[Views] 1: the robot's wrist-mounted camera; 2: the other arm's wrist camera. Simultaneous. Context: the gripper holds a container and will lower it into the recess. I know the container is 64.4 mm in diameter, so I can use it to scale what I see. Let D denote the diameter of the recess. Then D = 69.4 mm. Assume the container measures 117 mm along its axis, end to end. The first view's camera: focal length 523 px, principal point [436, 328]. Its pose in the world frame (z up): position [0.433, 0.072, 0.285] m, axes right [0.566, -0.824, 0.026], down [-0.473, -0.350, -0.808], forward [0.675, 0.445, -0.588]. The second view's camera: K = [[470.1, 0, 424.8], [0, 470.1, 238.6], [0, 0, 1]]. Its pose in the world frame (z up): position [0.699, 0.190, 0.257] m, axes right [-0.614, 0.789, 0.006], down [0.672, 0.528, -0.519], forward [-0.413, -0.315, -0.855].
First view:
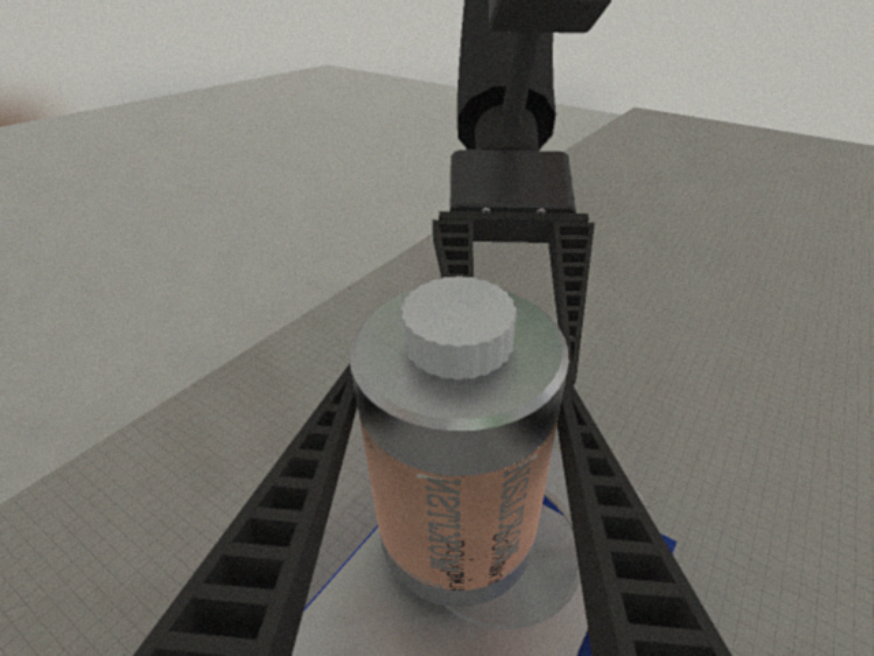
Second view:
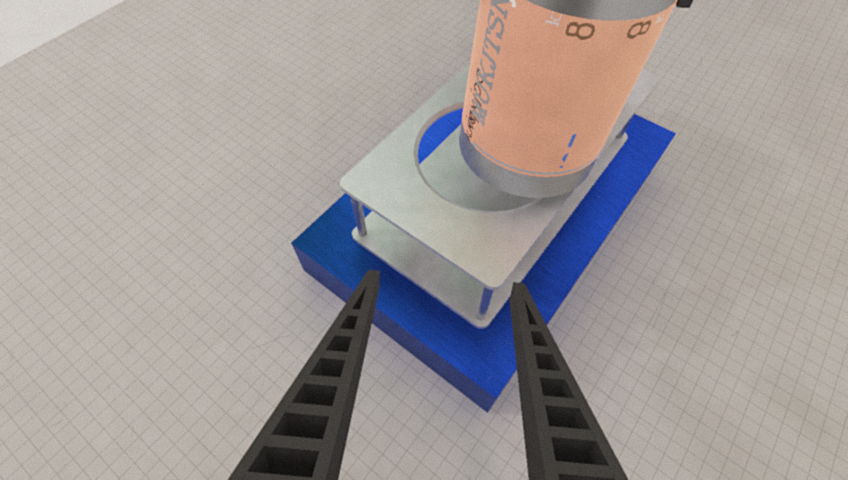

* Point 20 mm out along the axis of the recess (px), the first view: [501, 510]
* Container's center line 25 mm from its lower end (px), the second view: [538, 107]
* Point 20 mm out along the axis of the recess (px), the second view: [493, 122]
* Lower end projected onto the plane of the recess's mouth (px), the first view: [456, 536]
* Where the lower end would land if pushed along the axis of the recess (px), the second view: [523, 155]
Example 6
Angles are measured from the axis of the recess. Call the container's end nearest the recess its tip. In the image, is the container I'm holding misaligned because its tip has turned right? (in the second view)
No
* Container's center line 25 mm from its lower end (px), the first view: [457, 496]
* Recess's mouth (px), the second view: [487, 151]
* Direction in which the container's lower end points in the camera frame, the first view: [0.02, 0.77, 0.63]
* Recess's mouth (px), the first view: [496, 539]
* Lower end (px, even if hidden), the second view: [524, 148]
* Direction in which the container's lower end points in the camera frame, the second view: [-0.06, 0.56, 0.82]
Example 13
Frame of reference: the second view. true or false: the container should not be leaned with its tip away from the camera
false
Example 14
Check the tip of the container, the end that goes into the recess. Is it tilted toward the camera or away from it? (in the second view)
Toward the camera
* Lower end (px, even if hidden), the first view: [457, 529]
